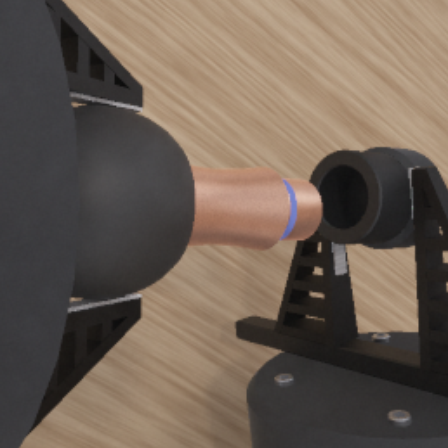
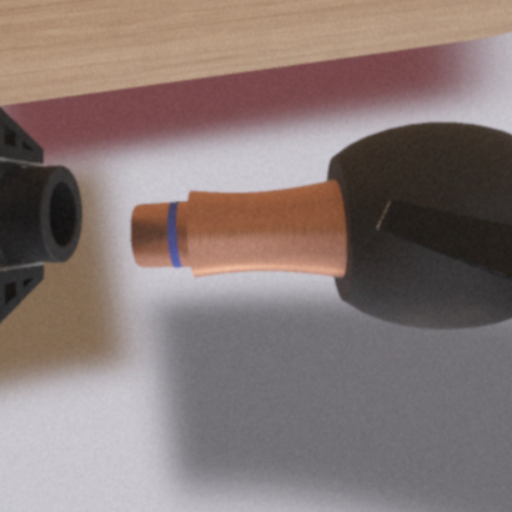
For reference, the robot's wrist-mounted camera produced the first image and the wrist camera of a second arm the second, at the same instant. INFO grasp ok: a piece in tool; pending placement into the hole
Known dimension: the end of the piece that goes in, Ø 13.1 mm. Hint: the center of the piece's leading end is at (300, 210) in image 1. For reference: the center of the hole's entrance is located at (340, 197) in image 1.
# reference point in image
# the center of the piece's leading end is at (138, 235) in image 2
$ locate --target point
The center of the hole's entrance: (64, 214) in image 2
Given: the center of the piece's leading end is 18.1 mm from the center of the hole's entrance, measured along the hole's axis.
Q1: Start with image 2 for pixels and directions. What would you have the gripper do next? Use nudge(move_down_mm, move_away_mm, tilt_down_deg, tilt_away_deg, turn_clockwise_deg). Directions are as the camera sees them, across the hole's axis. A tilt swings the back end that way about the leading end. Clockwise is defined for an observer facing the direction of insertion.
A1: nudge(-4.6, 2.8, 3, -1, 0)
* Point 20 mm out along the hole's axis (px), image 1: (279, 196)
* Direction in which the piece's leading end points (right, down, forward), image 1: [0.85, 0.03, 0.53]
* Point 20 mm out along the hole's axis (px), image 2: (150, 213)
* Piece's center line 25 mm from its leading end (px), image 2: (271, 230)
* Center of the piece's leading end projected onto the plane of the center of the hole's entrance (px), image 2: (58, 234)
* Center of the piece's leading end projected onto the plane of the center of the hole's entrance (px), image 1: (356, 210)

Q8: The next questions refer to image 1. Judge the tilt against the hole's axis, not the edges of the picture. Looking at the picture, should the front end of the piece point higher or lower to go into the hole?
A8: higher
